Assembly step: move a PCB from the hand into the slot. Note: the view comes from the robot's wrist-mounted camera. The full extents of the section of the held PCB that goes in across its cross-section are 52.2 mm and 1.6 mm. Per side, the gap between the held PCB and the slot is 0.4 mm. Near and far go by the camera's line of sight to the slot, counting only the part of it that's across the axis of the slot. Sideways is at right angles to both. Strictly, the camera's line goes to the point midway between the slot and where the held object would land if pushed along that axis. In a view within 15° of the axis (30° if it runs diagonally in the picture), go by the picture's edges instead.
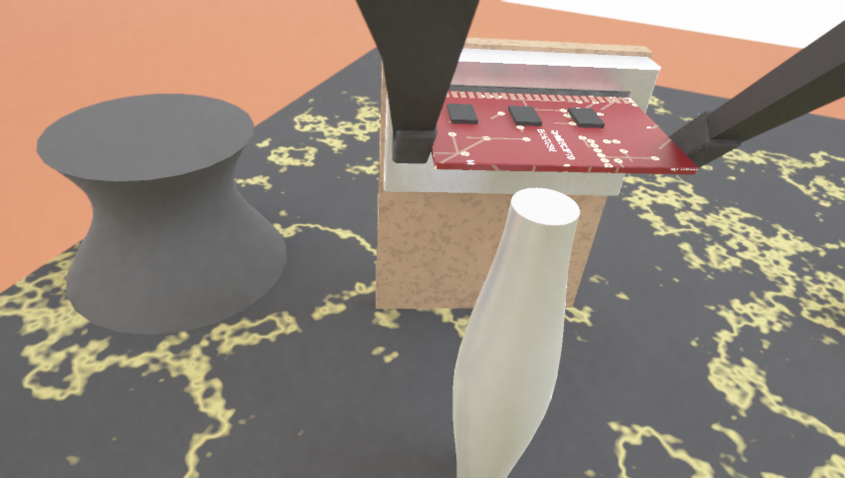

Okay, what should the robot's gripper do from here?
It's lined up and straight, so slide it straight in.
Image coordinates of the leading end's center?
x=526, y=96
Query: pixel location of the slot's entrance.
x=525, y=93
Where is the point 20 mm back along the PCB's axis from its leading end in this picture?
x=548, y=133
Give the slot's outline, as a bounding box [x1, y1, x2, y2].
[417, 84, 629, 101]
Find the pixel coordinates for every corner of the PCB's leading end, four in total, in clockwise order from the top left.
x=422, y=89, x=627, y=97, x=625, y=103, x=422, y=96
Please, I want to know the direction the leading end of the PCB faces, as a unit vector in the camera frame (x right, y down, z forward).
[-0.09, -0.60, 0.80]
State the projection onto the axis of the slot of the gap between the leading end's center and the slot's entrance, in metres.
0.0018
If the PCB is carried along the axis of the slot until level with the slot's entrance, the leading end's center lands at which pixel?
x=524, y=93
